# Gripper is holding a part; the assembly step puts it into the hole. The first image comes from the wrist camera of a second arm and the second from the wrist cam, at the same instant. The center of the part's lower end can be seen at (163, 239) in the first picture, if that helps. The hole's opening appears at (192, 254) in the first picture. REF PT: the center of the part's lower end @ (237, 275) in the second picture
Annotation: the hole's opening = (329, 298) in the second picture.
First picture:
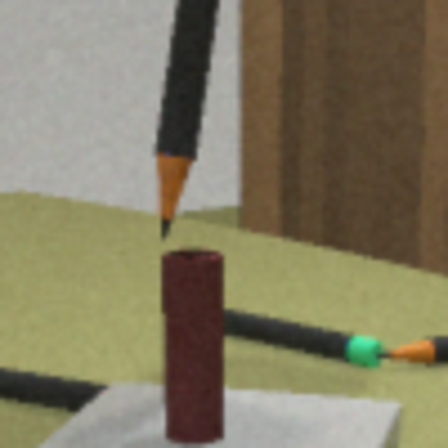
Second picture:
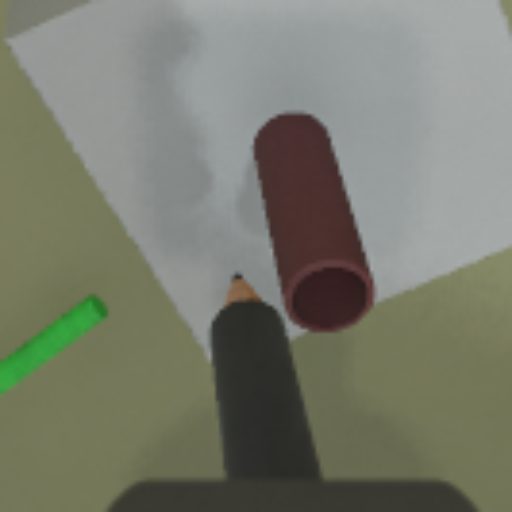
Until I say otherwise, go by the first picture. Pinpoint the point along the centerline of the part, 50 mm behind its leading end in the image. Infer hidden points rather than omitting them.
(190, 54)
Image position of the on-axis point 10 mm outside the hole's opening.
(191, 215)
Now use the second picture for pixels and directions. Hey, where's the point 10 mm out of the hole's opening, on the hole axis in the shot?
(339, 337)
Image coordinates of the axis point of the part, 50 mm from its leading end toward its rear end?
(265, 432)
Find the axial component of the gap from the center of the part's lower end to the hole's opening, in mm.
1.4 mm
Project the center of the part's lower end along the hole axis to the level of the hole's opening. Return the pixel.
(236, 270)
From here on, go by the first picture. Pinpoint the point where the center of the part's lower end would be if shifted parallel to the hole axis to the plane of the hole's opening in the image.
(163, 244)
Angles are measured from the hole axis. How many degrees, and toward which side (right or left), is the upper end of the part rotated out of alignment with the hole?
9° to the right
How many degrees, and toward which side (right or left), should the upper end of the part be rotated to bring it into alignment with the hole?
9° to the left
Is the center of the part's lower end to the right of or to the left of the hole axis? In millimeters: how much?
left, 7.1 mm
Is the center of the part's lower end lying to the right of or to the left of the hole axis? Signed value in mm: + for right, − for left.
-7.1
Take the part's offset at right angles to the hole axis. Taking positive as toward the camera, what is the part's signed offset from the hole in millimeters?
-15.3 mm
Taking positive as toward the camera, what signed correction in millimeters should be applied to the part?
+15.3 mm
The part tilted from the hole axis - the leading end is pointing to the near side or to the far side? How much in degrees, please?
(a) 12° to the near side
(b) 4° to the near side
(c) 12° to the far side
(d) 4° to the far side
a
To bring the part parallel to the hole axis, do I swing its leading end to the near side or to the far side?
far side
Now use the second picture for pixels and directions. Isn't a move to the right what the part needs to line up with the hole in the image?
Yes
